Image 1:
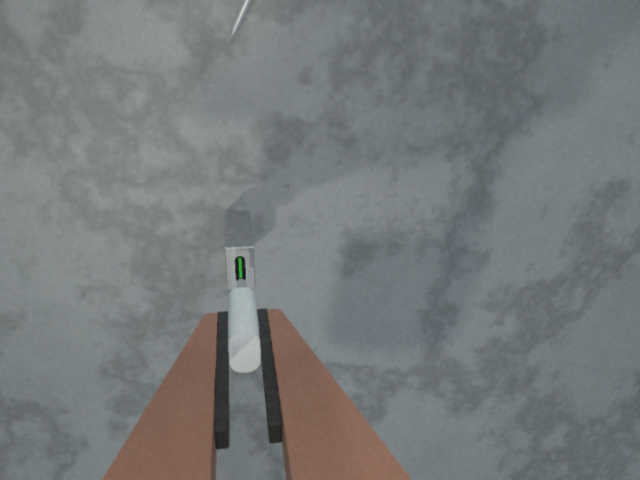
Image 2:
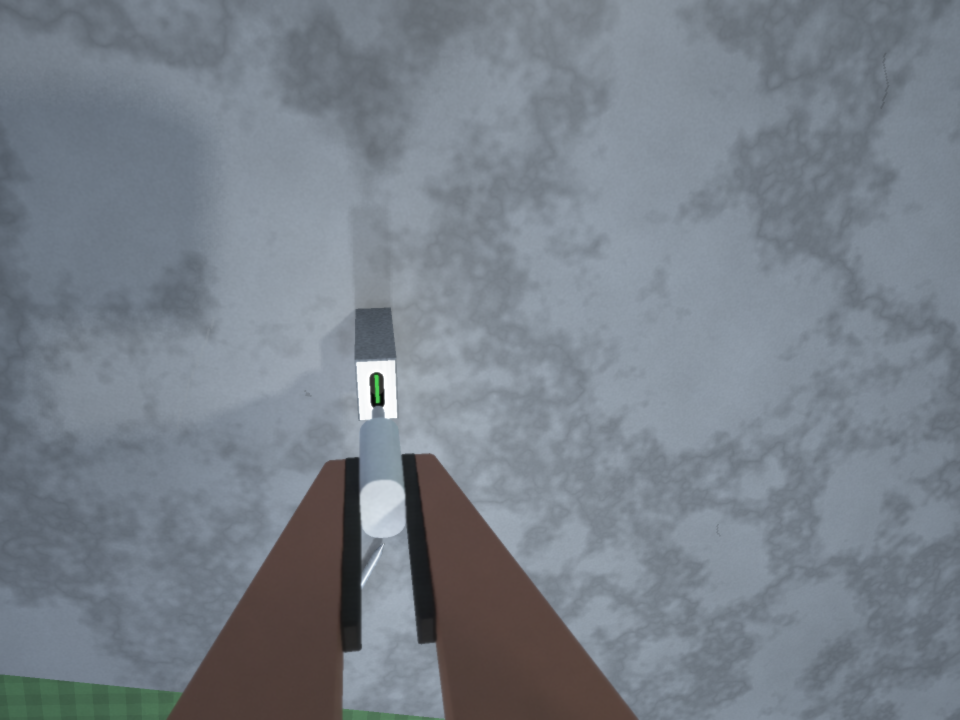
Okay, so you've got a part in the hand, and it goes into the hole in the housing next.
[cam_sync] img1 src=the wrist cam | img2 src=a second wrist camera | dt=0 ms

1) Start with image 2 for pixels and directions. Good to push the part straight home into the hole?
Yes. It's lined up and straight, so slide it straight in.
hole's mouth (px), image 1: x=240, y=269
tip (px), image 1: x=241, y=291
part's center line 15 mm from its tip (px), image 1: x=243, y=321
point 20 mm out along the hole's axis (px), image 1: x=242, y=303
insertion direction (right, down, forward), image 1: [-0.16, -0.40, 0.90]
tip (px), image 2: x=378, y=424
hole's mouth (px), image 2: x=377, y=390
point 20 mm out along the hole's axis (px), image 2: x=379, y=439
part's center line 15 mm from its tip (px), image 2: x=380, y=466
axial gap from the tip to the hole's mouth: 14.0 mm
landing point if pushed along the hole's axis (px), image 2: x=377, y=391
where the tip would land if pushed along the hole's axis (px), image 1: x=240, y=268
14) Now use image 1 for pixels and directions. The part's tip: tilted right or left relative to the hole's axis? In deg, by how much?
0°
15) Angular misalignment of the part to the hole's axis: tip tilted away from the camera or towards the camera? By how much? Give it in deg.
0°
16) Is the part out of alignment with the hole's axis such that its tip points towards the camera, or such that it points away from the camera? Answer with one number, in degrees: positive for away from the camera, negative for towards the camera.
0
